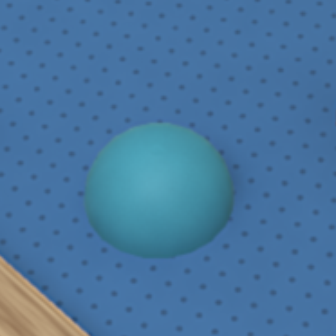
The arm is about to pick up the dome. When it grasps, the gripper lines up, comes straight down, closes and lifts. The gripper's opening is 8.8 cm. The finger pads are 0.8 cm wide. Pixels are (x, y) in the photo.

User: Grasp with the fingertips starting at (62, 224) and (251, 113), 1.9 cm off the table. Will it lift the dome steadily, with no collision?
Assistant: No
